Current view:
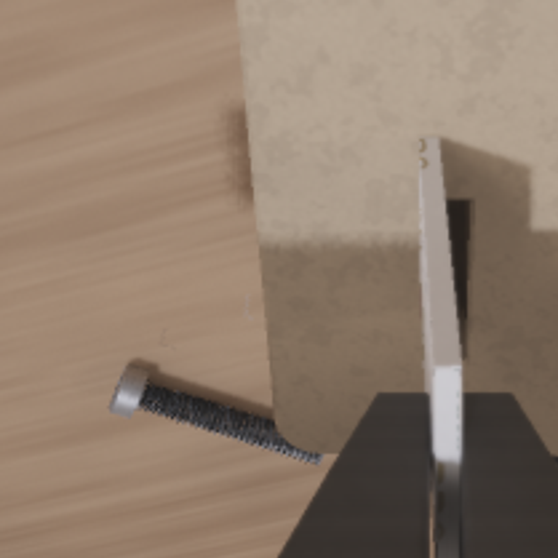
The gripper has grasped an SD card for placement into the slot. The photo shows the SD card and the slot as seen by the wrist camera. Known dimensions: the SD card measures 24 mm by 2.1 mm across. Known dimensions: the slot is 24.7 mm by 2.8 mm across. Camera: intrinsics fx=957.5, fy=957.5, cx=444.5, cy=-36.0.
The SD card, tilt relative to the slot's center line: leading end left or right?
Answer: Left

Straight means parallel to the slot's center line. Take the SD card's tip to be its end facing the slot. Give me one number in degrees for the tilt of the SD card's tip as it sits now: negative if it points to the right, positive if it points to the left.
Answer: +3°

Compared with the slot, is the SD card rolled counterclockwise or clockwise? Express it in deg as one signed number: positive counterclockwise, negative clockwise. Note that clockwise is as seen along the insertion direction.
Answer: 1

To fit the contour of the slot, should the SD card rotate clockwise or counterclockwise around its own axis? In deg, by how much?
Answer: 1 deg clockwise

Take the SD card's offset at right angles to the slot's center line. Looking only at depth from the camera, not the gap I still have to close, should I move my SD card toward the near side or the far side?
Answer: Toward the far side.

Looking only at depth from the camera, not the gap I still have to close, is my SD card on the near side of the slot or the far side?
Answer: It's on the near side.

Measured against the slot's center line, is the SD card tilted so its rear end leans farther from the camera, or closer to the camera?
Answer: Closer

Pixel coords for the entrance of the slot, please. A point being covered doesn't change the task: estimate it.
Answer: (455, 287)

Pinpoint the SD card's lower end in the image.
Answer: (429, 230)

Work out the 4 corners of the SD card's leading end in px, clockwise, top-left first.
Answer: (418, 136), (438, 136), (439, 316), (421, 317)

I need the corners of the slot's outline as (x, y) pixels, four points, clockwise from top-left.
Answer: (444, 202), (470, 202), (465, 364), (441, 363)

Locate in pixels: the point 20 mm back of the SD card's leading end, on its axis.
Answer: (439, 369)

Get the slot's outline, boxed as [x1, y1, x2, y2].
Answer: [441, 202, 470, 364]

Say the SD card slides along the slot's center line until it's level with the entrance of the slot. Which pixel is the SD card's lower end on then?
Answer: (429, 223)
